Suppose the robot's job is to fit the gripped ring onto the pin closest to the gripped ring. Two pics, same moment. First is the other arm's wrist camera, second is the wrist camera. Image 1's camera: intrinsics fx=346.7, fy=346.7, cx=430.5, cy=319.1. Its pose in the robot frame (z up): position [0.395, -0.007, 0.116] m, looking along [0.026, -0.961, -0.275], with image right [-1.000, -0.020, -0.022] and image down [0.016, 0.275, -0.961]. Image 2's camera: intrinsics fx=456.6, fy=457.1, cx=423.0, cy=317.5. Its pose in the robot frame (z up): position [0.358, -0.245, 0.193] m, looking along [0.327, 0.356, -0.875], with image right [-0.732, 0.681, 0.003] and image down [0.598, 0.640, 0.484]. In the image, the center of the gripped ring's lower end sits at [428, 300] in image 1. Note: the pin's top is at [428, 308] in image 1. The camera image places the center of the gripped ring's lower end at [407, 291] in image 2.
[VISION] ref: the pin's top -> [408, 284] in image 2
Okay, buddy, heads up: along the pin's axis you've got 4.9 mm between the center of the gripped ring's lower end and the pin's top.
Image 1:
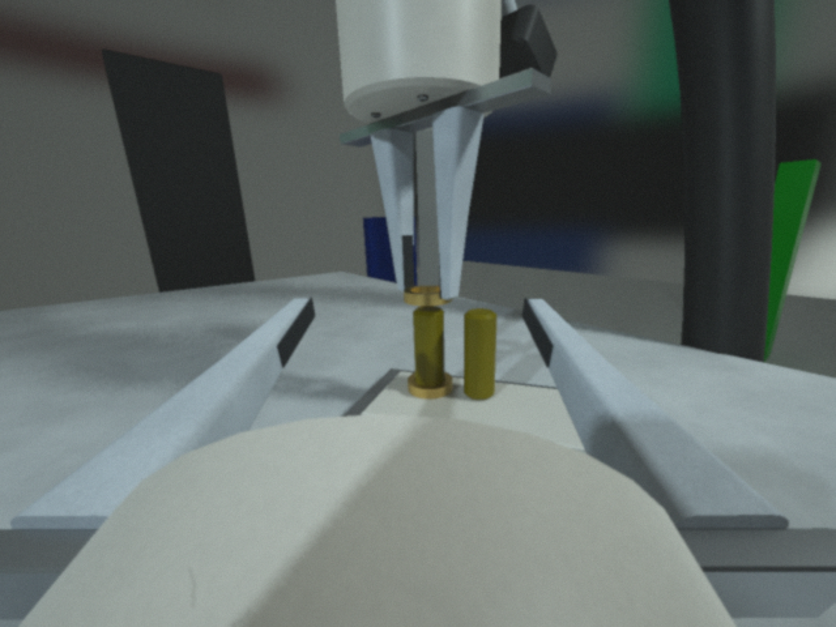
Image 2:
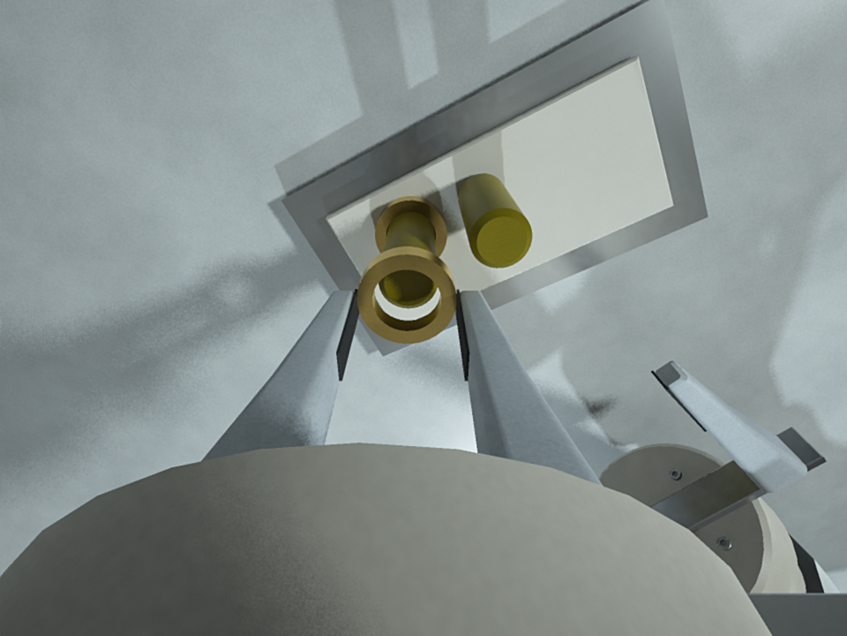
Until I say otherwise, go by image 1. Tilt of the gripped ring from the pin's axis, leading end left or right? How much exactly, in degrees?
0°
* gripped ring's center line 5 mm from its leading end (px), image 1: [427, 292]
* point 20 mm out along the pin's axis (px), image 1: [427, 274]
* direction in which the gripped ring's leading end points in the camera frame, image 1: [0.02, 0.96, 0.27]
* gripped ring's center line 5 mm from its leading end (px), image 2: [407, 299]
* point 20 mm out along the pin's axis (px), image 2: [406, 315]
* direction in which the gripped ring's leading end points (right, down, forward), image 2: [0.00, -0.48, 0.88]
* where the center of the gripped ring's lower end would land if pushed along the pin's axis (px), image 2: [408, 284]
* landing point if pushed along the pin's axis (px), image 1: [428, 308]
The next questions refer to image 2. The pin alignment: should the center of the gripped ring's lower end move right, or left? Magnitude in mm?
0.0 mm
